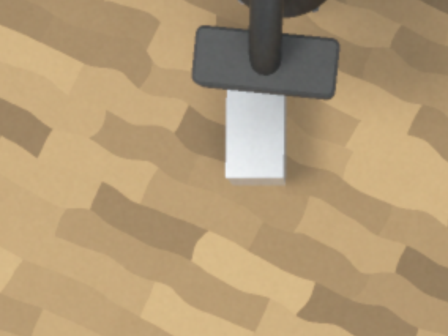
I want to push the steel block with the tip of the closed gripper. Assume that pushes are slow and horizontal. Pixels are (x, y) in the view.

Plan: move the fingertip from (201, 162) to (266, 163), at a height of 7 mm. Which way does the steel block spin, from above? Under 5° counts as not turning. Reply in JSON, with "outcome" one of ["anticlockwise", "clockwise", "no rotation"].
{"outcome": "anticlockwise"}
